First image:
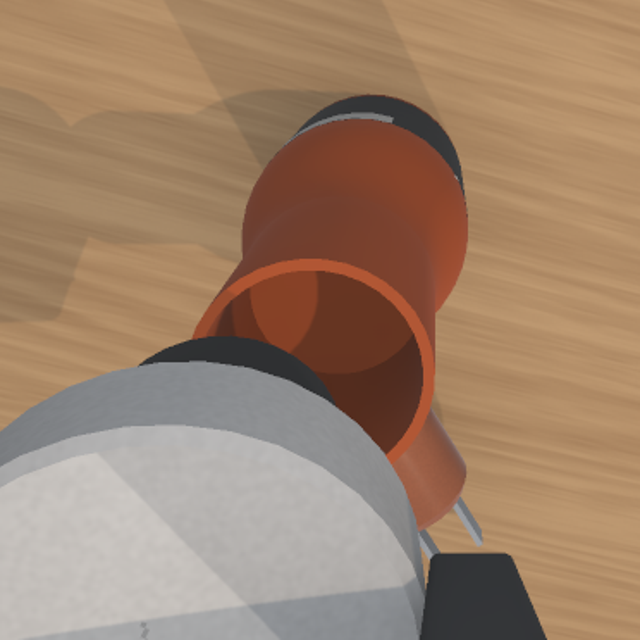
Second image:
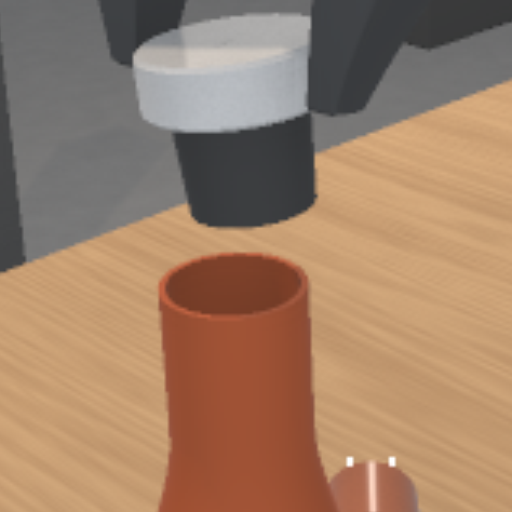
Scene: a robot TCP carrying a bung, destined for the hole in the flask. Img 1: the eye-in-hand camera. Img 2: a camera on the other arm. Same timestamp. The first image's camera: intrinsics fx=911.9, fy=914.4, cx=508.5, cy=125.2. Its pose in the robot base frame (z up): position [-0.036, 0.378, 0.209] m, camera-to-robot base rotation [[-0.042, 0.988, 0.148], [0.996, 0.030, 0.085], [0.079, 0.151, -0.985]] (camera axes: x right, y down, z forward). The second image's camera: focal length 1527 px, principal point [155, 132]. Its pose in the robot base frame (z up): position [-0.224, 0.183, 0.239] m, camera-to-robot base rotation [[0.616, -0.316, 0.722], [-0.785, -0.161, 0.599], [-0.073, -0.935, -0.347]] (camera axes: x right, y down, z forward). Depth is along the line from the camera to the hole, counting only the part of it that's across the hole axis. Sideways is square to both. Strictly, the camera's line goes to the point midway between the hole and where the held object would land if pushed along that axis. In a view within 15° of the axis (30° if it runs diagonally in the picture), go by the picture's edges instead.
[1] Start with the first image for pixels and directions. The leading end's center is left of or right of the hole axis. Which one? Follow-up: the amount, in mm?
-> left, 6.8 mm
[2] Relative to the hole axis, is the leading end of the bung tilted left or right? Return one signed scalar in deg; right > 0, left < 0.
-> -4.7
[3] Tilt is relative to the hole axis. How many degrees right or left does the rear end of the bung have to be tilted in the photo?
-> 4.7° left.
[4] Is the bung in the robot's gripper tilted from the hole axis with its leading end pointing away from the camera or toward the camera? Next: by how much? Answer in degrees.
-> away, 2.4°
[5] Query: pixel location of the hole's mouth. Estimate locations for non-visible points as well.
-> [311, 378]
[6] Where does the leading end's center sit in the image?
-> [220, 452]
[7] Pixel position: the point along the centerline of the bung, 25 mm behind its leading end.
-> [179, 600]
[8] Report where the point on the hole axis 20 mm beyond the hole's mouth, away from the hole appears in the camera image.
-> [287, 454]
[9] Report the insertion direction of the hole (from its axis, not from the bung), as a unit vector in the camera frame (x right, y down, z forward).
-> [-0.08, -0.15, 0.99]
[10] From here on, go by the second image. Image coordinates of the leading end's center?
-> [253, 204]
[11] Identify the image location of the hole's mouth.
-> [232, 284]
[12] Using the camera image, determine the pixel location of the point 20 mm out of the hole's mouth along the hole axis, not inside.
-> [227, 199]
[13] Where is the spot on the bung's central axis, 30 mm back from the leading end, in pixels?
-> [233, 67]
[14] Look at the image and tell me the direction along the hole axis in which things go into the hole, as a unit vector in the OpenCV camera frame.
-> [0.07, 0.93, 0.35]
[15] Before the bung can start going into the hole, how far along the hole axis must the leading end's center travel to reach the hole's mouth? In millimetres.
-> 20.6 mm
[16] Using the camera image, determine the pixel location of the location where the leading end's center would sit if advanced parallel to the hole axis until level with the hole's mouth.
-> [258, 292]
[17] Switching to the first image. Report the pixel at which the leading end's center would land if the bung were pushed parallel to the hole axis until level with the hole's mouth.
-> [257, 373]
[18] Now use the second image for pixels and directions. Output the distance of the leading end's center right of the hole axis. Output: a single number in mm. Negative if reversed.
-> 5.3
